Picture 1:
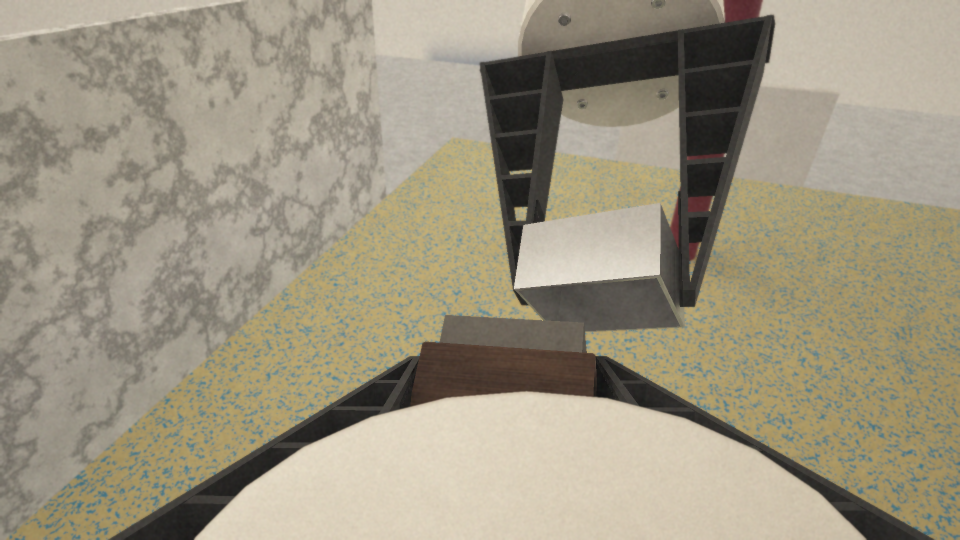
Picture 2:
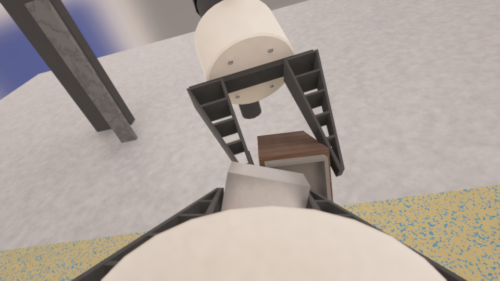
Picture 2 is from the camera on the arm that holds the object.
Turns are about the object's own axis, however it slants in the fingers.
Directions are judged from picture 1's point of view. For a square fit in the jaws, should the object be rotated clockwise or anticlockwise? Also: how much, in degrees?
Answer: Clockwise, 10°
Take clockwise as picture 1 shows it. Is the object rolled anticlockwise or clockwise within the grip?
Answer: Anticlockwise
